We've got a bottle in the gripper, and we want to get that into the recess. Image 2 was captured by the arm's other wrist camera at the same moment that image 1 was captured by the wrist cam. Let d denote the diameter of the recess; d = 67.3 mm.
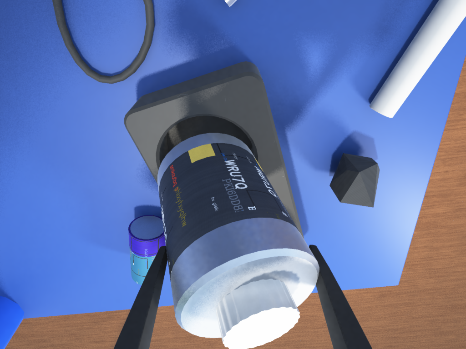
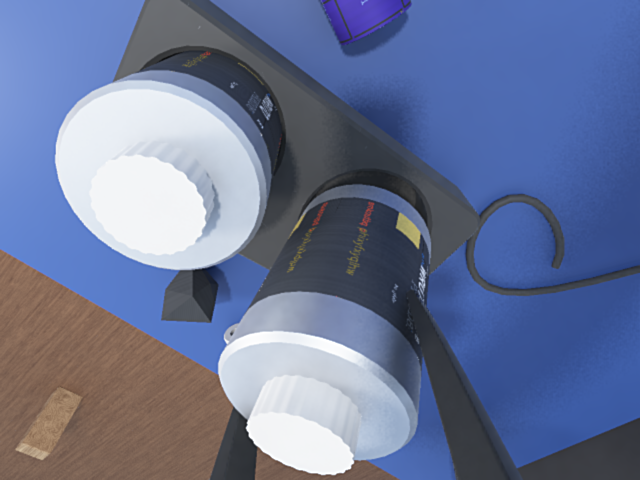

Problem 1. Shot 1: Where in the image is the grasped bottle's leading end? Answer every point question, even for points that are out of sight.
x=207, y=174

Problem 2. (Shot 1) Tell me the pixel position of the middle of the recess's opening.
x=207, y=162

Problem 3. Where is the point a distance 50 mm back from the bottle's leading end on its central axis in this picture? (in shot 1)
x=227, y=230

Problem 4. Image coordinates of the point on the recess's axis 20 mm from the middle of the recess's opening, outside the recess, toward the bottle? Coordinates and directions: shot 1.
x=205, y=177

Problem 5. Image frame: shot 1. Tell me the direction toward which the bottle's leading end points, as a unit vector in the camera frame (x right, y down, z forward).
[-0.28, -0.61, 0.74]

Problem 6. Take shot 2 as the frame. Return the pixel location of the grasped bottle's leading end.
x=362, y=241

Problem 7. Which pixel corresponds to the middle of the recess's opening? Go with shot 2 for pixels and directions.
x=364, y=232

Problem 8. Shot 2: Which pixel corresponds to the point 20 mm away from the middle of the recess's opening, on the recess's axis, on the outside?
x=368, y=253

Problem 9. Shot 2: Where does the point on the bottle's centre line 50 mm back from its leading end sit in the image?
x=340, y=314

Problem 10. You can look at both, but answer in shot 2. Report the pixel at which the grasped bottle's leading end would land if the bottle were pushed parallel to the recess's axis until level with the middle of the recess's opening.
x=360, y=229

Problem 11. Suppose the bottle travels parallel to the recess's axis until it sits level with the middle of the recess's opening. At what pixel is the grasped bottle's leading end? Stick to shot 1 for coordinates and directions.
x=208, y=165

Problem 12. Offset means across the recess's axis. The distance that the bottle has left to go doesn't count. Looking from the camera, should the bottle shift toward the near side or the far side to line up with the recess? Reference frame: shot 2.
Far side

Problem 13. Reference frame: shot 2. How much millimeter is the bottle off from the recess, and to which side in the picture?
1.7 mm to the left

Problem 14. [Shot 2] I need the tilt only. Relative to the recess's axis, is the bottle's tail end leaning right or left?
Left

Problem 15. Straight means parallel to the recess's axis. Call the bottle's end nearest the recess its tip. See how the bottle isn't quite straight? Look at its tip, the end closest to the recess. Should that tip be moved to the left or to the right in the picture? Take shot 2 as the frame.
Left
